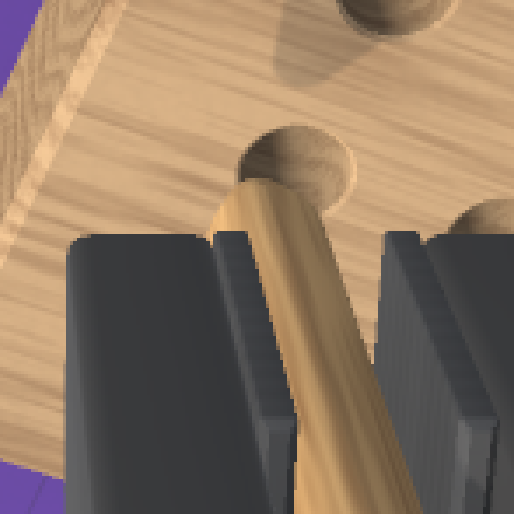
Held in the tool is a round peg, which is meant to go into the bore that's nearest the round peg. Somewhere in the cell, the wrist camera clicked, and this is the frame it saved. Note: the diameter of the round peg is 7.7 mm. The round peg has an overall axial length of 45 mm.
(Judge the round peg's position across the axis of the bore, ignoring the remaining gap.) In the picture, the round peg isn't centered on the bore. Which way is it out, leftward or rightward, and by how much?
Leftward, 3.1 mm

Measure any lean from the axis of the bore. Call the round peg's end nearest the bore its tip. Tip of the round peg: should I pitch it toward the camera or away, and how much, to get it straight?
Toward, 6°

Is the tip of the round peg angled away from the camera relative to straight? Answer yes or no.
yes

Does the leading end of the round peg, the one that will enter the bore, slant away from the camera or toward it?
away

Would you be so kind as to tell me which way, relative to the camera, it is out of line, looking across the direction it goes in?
Toward the camera

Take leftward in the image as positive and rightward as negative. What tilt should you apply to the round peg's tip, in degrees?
-3°

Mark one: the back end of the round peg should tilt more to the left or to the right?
left

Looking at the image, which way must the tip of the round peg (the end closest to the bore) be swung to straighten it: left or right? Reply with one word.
right
